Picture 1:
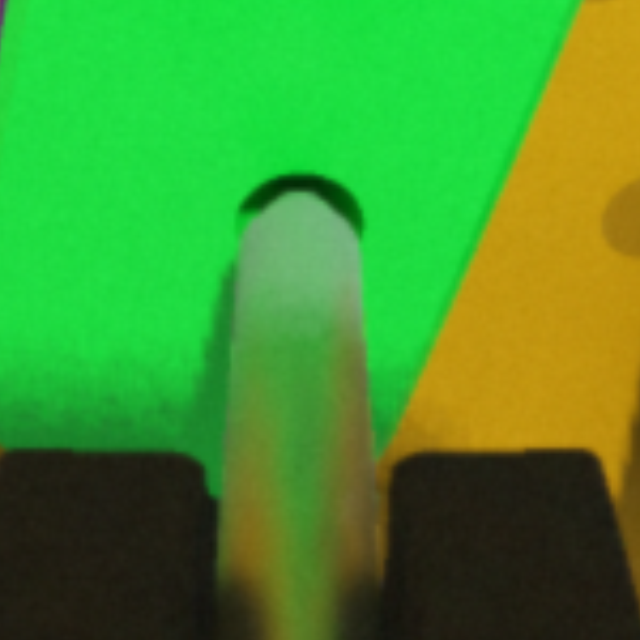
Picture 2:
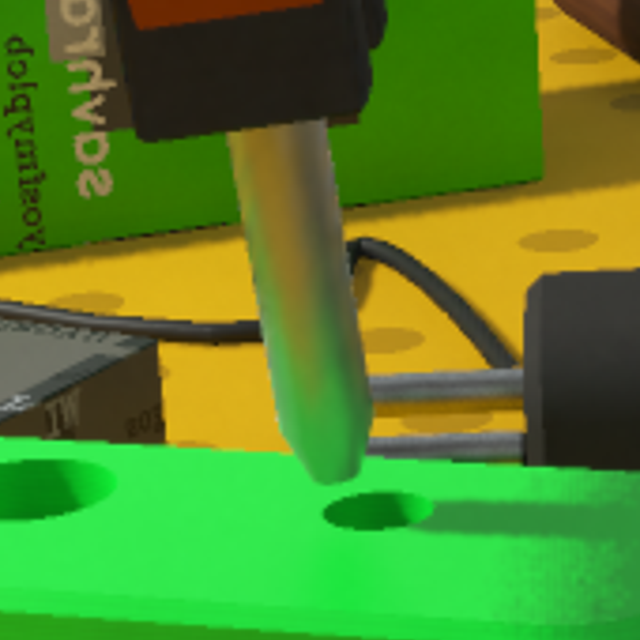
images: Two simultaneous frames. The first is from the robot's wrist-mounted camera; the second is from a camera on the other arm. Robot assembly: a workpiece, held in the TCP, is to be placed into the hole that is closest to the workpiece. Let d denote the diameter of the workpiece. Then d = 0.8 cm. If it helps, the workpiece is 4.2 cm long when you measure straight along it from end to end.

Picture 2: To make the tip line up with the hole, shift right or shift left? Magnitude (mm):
Right, 3 mm
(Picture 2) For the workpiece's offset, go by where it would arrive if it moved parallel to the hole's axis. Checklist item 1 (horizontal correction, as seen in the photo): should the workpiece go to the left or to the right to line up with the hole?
Right
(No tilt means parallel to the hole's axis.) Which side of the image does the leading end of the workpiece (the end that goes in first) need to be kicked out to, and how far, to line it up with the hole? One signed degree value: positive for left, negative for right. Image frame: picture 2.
5°
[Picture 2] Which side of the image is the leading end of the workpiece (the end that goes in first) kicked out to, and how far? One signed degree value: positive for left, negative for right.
-5°
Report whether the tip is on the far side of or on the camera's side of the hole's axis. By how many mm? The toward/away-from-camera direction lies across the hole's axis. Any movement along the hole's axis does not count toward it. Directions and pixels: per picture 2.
0 mm
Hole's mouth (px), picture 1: (299, 226)
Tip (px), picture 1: (298, 217)
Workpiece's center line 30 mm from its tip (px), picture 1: (298, 527)
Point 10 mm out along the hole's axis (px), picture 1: (304, 316)
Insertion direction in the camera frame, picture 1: [-0.04, -0.56, 0.82]
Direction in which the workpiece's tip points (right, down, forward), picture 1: [0.00, -0.49, 0.87]
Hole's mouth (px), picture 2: (377, 510)
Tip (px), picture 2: (336, 475)
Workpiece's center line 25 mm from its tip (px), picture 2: (286, 190)
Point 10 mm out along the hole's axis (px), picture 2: (370, 397)
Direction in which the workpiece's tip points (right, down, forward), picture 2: [0.17, 0.90, 0.40]
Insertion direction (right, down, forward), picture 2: [0.08, 0.92, 0.38]
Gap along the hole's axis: 3 mm
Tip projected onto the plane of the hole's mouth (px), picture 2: (338, 512)
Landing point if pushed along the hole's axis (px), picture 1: (297, 189)
